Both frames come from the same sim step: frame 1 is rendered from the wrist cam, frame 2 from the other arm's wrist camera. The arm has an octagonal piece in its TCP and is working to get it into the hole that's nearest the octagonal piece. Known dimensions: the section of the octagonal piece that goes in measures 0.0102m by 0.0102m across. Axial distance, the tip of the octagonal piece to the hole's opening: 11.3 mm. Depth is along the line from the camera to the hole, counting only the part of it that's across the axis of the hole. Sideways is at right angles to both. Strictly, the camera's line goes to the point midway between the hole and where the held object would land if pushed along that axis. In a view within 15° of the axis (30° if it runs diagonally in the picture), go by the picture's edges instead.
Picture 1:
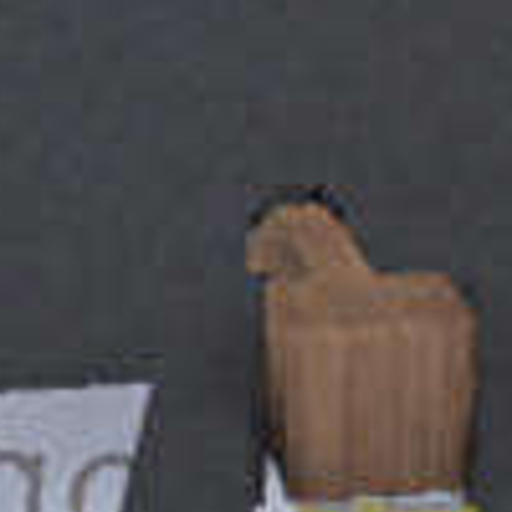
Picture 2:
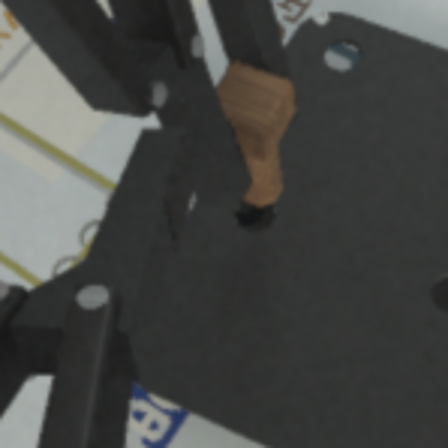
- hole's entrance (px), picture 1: (302, 234)
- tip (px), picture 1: (296, 252)
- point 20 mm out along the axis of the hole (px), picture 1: (337, 292)
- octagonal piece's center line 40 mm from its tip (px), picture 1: (373, 399)
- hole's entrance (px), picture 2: (255, 213)
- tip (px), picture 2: (261, 188)
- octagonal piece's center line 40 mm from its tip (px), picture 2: (248, 104)
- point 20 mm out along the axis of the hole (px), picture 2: (248, 178)
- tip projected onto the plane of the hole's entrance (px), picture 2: (264, 207)
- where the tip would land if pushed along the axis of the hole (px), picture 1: (278, 222)

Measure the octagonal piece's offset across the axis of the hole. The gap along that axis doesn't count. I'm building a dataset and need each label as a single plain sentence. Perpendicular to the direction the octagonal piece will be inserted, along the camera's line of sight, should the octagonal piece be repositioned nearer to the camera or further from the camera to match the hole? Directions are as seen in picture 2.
It should be repositioned nearer to the camera.

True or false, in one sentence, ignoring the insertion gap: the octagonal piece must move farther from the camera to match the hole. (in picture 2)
False, it must not move farther from the camera.

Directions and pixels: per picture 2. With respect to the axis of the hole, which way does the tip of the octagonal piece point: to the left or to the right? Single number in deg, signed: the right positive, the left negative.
0

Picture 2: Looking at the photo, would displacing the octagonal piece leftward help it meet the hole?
Yes

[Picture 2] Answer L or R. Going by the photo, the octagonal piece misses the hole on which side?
R
